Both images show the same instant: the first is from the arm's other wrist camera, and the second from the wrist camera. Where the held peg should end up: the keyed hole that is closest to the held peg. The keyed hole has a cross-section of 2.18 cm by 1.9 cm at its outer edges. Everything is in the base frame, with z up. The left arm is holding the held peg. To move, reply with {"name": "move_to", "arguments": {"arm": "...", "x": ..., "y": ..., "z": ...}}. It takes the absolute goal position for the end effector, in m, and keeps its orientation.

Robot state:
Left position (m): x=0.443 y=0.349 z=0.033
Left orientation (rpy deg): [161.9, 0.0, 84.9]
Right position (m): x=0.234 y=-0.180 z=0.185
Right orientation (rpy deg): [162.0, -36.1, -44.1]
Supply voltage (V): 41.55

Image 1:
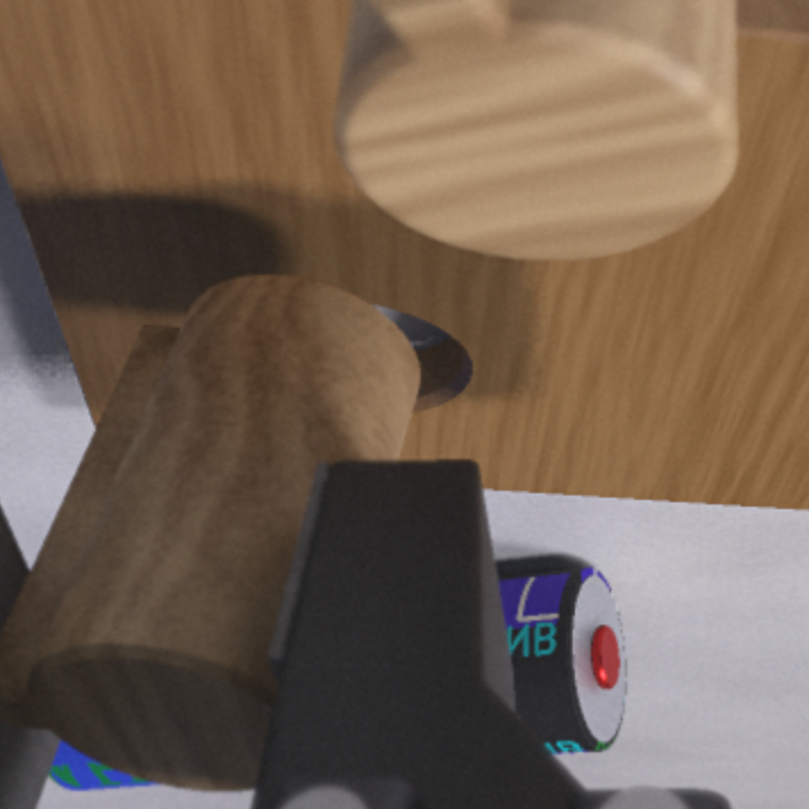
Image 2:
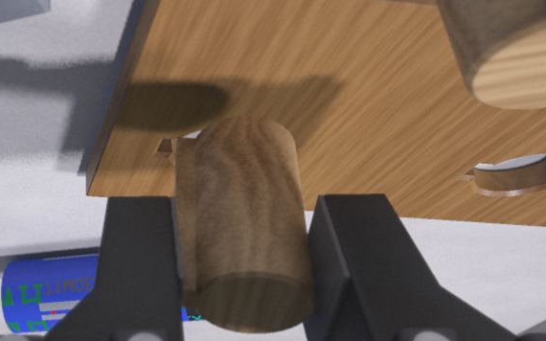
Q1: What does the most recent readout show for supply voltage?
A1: 41.55 V

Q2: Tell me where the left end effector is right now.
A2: x=0.443 y=0.349 z=0.033

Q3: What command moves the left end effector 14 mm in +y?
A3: {"name": "move_to", "arguments": {"arm": "left", "x": 0.443, "y": 0.363, "z": 0.033}}

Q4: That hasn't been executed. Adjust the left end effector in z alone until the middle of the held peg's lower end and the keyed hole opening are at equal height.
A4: {"name": "move_to", "arguments": {"arm": "left", "x": 0.443, "y": 0.349, "z": 0.025}}
